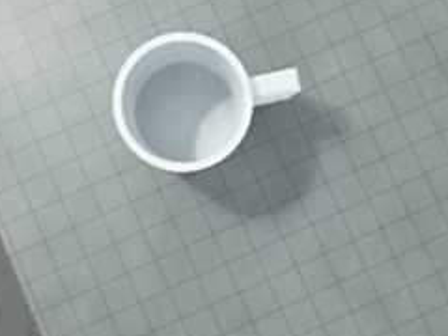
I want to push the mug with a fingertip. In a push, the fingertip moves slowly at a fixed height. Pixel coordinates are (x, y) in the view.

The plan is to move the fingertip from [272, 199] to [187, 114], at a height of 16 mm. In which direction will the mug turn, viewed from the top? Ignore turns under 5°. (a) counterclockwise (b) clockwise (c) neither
b
